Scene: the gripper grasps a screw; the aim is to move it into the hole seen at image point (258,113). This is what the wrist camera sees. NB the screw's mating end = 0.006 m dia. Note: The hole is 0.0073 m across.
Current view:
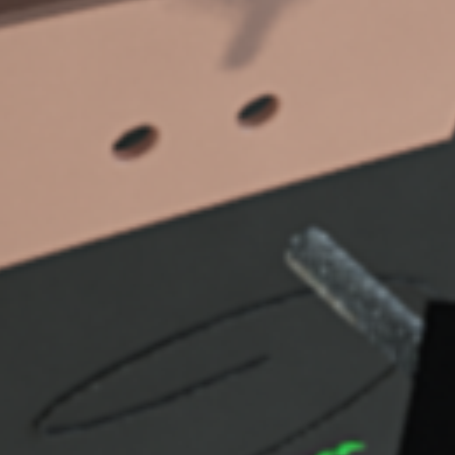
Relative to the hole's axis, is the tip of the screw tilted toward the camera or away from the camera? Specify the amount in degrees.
away, 18°
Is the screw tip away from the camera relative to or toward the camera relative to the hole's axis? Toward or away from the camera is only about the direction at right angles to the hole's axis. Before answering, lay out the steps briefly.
Tip at (304, 247), hole at (258, 113)
Gap along the axis ≈ 28.8 mm
Pushed straight in, it lands at (207, 97)
Its miss has a component of 42.1 px toward the camera
Scale that way ≈ 3.83 px/mm
Offset = 42.1 / 3.83 = 11.0 mm
So: toward
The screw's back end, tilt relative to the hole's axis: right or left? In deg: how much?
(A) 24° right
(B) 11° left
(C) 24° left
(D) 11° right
D
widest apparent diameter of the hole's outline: 49 px
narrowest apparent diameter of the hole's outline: 27 px
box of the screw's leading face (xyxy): [285, 228, 323, 266]
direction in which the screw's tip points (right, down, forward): [-0.56, -0.52, 0.65]
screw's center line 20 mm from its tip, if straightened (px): (382, 367)
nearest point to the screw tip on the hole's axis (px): (355, 257)
